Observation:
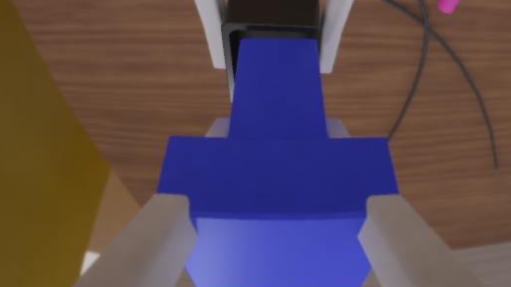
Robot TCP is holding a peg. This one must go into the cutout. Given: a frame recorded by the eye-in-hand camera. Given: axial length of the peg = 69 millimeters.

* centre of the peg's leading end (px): (278, 79)
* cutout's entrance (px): (270, 70)
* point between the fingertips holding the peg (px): (277, 134)
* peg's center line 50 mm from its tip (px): (277, 199)
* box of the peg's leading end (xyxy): [239, 38, 317, 113]
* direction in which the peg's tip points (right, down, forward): [-0.03, -0.61, 0.79]
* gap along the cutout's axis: 5.9 mm
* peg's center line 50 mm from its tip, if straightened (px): (268, 207)
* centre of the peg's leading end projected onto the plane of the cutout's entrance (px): (278, 67)

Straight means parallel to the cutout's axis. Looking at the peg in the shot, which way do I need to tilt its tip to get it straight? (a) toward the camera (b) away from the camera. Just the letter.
a

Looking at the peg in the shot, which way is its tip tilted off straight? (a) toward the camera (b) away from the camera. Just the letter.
b

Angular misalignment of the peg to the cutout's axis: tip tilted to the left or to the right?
left

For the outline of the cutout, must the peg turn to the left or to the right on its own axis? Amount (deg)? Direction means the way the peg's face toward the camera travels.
0°

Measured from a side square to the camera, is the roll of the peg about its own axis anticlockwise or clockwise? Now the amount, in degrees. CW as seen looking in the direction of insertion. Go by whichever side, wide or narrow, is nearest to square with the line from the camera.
0°

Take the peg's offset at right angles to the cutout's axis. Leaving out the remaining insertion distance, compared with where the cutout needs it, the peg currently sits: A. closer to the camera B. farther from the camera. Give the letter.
A

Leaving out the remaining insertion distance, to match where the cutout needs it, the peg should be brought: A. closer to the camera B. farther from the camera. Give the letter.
B
